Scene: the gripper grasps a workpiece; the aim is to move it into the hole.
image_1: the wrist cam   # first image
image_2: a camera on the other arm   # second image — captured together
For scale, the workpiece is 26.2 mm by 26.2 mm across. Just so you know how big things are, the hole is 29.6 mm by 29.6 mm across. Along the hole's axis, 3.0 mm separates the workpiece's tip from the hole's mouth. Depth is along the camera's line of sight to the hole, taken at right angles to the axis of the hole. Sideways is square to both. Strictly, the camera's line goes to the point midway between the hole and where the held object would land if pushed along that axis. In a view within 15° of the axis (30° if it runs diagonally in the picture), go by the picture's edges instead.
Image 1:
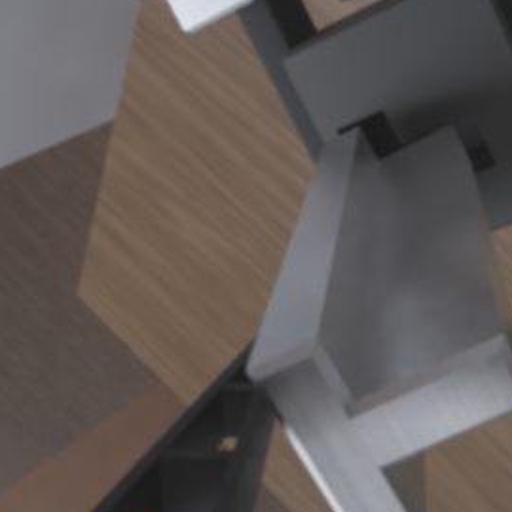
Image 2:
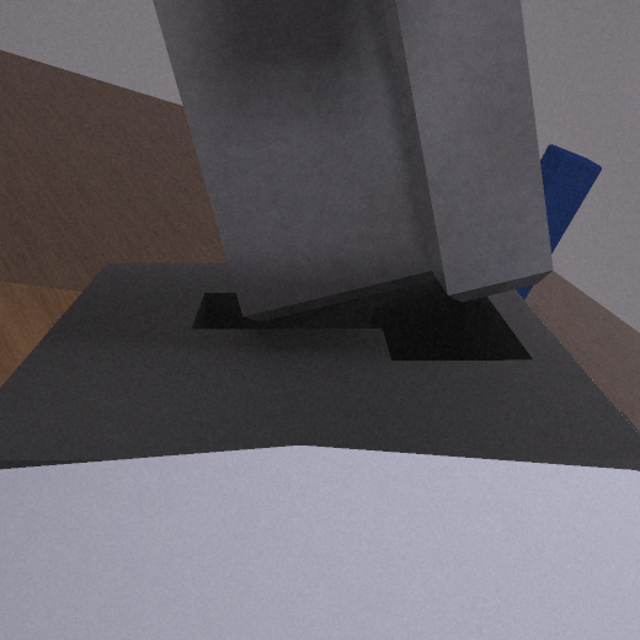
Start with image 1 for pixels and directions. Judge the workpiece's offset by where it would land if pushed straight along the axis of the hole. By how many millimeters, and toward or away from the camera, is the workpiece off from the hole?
1.7 mm away from the camera.
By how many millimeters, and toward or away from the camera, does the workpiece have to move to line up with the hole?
1.7 mm toward the camera.
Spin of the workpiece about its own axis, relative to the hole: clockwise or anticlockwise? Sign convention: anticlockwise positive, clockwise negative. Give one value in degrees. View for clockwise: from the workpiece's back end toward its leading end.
1
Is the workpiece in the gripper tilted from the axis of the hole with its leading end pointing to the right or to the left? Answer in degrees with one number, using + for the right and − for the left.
-8
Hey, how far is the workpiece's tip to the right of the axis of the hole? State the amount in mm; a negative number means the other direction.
-2.8
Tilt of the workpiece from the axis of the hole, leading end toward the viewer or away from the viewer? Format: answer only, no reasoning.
Away
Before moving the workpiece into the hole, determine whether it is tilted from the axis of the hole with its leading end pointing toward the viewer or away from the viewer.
Away
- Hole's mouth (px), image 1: (424, 164)
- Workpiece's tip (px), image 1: (406, 168)
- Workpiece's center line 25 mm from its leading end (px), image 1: (407, 201)
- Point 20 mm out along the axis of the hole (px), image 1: (404, 197)
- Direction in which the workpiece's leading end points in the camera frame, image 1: [0.00, -0.36, 0.93]
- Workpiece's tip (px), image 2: (380, 282)
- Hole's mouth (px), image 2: (347, 309)
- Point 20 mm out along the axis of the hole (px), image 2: (352, 91)
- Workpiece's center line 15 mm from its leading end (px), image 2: (346, 121)
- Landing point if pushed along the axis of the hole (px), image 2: (379, 313)
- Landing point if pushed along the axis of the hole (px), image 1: (409, 164)
